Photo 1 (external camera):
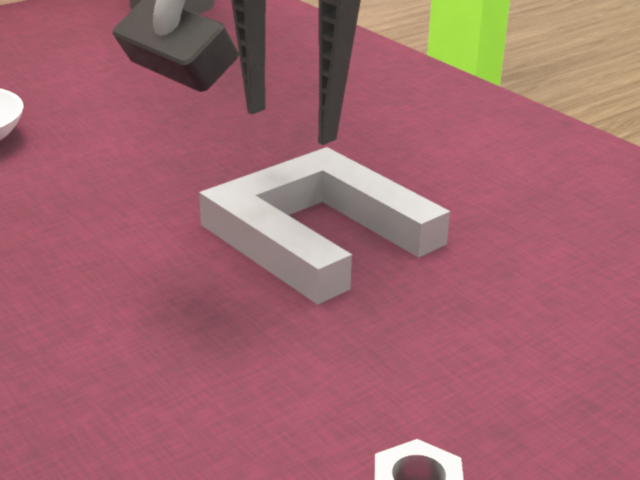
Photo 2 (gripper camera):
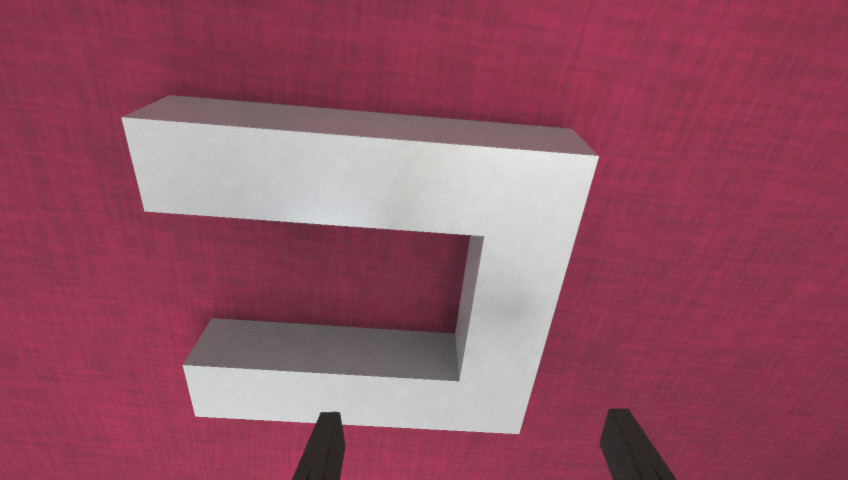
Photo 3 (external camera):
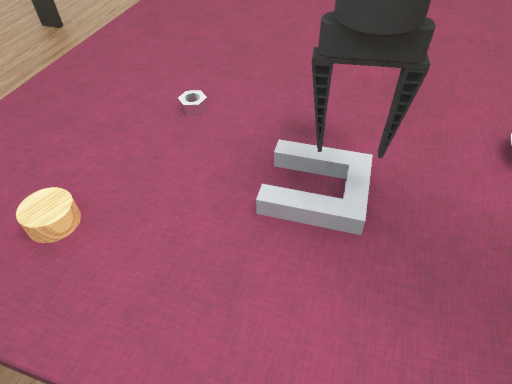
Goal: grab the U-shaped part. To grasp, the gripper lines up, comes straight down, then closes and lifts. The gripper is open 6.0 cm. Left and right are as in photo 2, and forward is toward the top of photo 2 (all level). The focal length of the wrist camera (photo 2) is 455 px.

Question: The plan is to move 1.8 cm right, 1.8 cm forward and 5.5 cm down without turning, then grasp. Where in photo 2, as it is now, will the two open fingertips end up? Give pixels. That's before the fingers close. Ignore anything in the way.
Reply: (422, 242) and (612, 239)

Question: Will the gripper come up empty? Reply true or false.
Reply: false

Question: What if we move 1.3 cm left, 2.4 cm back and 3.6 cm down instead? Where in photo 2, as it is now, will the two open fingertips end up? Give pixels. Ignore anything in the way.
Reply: (328, 383) and (512, 381)

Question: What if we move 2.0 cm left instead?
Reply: (258, 429) and (518, 426)
